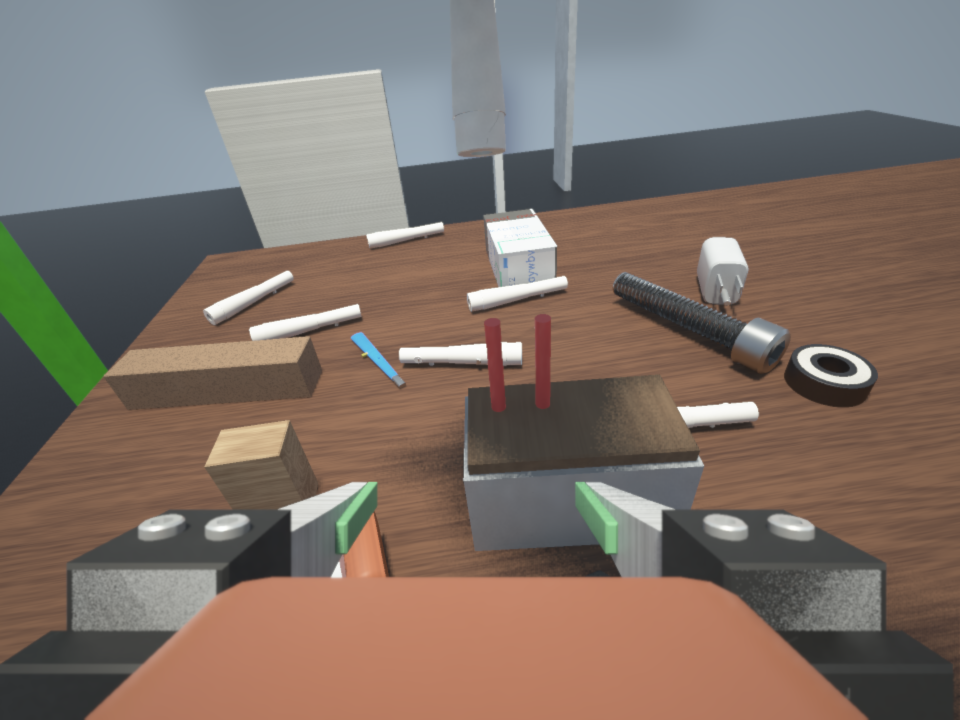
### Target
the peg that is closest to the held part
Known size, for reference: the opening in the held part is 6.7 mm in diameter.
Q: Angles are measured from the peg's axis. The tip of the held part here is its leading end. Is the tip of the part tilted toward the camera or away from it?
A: toward
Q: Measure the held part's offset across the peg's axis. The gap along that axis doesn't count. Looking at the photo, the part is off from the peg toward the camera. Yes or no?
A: No
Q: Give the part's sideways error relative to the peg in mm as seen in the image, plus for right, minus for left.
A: +0.7 mm
